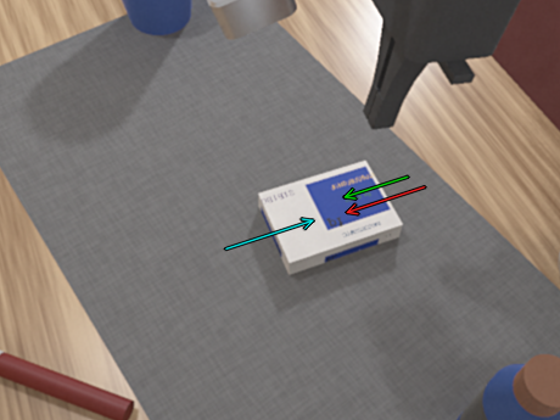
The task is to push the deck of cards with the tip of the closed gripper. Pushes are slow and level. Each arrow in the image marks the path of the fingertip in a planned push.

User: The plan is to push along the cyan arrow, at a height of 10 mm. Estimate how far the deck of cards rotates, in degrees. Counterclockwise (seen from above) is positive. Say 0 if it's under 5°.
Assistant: 0
